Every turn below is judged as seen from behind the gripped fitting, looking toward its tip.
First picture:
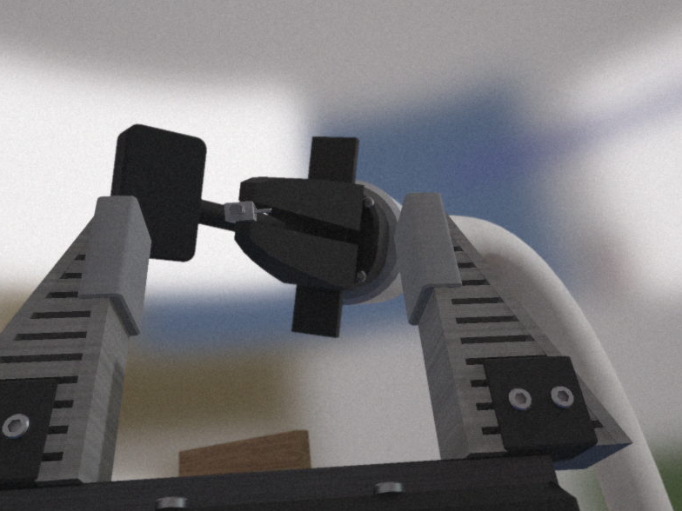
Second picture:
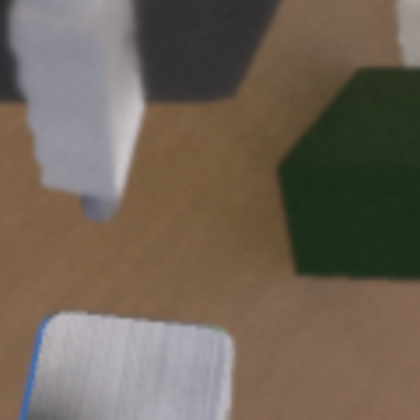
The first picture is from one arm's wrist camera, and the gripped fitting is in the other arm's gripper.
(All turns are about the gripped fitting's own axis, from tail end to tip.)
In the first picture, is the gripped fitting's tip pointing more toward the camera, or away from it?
Toward
